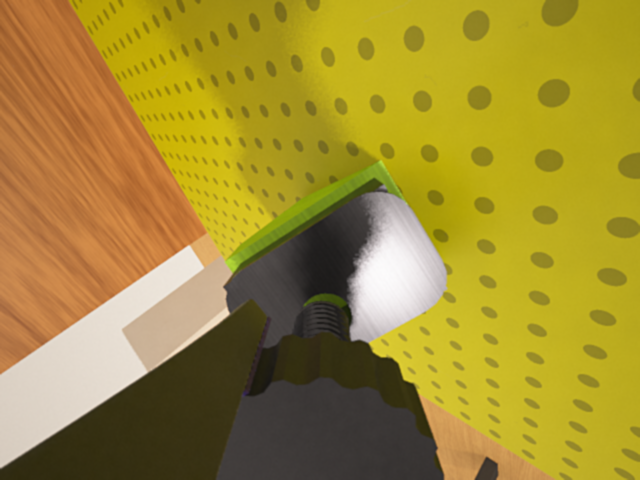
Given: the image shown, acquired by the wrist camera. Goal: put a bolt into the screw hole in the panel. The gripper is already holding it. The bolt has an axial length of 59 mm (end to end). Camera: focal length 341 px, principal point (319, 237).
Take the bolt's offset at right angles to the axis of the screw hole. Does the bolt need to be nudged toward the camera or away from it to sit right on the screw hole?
Away from it
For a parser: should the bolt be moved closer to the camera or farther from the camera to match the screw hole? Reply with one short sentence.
It should be moved farther from the camera.
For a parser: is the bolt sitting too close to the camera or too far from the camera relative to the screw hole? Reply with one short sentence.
It is too close to the camera.
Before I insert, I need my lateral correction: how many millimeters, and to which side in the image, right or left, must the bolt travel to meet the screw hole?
1.6 mm, right
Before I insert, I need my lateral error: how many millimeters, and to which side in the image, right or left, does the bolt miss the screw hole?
1.6 mm, left
